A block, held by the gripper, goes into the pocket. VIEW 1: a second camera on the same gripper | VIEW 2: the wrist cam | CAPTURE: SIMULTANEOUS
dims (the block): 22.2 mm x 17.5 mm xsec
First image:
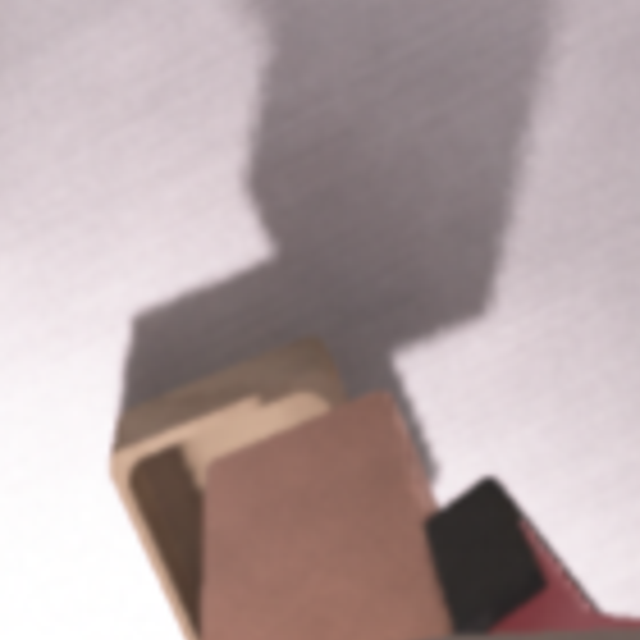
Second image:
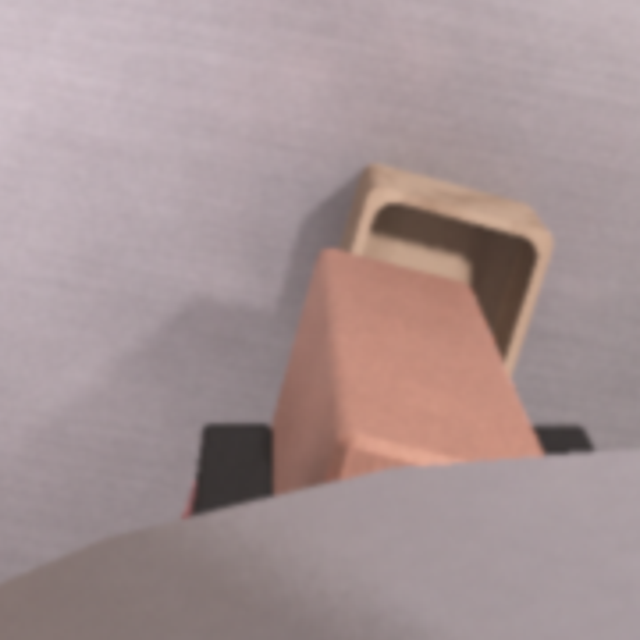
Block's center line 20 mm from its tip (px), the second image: (380, 414)
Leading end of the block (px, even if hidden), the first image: (343, 536)
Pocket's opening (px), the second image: (431, 318)

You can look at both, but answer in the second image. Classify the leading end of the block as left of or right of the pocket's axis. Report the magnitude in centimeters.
Left, 0.79 cm
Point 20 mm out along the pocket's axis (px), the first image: (275, 616)
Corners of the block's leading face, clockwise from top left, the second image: (326, 252), (464, 288), (413, 458), (278, 424)
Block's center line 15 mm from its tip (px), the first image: (353, 592)
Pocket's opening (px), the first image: (270, 544)

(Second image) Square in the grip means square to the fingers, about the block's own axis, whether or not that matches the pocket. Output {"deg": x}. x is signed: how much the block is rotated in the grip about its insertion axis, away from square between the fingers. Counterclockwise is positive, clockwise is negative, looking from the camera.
{"deg": -14}
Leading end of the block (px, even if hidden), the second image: (370, 356)
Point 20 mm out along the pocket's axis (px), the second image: (447, 367)
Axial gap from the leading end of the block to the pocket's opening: 1.44 cm
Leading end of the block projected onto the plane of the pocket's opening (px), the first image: (335, 489)
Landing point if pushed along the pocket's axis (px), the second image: (364, 322)
